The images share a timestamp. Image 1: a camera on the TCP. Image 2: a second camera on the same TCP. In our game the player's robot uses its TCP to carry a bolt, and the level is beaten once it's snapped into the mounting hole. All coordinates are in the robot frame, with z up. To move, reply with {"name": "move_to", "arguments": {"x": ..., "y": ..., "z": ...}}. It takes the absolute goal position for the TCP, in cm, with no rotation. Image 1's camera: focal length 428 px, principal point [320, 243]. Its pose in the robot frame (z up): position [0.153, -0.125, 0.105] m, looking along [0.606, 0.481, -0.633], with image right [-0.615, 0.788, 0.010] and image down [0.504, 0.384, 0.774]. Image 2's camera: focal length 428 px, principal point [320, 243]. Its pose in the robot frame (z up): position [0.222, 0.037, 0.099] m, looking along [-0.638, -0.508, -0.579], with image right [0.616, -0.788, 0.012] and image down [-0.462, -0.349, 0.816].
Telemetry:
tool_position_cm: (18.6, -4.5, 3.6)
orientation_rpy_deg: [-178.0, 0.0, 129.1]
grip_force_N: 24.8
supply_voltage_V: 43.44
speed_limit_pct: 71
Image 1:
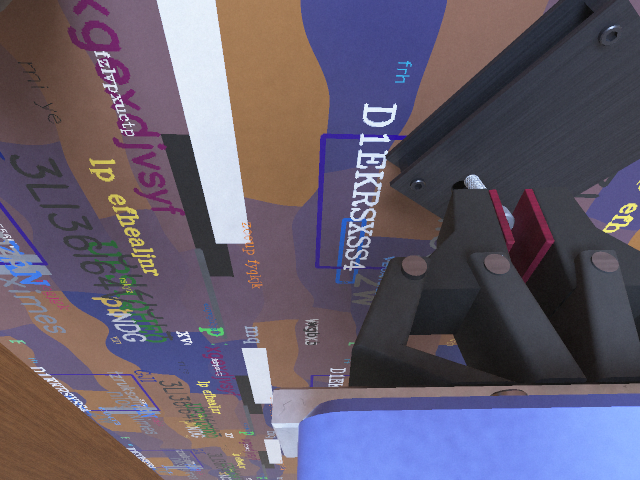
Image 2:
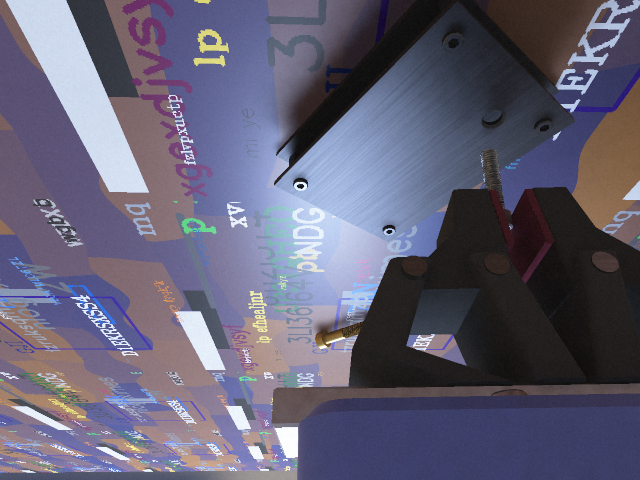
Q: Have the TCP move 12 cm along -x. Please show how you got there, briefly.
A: Now at (18.6, -4.5, 3.6)
Move by (-12.0, 0.0, 0.0)
x: 18.6 - 12.0 = 6.6
y: -4.5 + 0.0 = -4.5
z: 3.6 + 0.0 = 3.6
Answer: {"name": "move_to", "arguments": {"x": 6.6, "y": -4.5, "z": 3.6}}
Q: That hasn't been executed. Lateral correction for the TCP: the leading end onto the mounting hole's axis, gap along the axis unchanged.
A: {"name": "move_to", "arguments": {"x": 19.1, "y": -4.1, "z": 3.6}}
